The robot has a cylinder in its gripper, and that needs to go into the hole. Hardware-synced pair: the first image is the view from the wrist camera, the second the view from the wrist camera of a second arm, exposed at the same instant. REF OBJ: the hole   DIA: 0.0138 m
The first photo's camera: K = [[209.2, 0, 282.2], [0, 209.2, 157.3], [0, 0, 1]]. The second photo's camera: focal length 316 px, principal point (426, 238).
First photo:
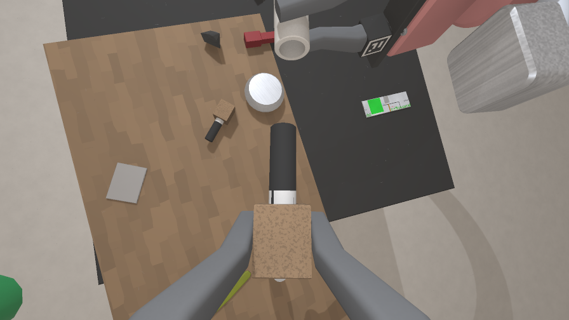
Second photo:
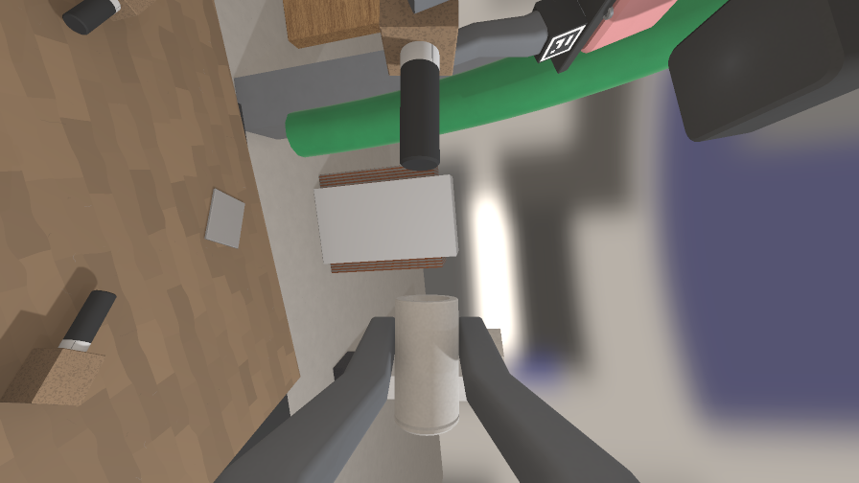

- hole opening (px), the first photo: (292, 49)
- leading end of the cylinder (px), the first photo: (283, 126)
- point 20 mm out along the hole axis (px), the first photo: (293, 84)
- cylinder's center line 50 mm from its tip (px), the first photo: (282, 230)
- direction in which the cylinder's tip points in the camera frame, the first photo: [0.01, -0.98, 0.18]
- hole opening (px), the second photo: (426, 298)
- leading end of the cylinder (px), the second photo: (419, 165)
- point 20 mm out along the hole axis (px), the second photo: (426, 231)
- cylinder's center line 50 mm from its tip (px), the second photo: (419, 21)
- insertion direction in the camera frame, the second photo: [0.00, 1.00, -0.07]
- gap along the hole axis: 42 mm
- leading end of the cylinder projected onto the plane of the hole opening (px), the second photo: (419, 295)
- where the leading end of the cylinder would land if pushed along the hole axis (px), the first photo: (281, 52)
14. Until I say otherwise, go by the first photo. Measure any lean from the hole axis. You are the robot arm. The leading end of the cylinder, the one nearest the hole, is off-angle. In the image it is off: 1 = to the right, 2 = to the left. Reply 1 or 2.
1
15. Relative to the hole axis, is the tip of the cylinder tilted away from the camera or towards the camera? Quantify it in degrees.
0 deg
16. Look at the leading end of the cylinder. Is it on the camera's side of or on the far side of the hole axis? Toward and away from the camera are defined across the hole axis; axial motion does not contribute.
far side
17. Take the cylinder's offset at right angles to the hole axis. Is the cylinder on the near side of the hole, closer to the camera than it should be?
No
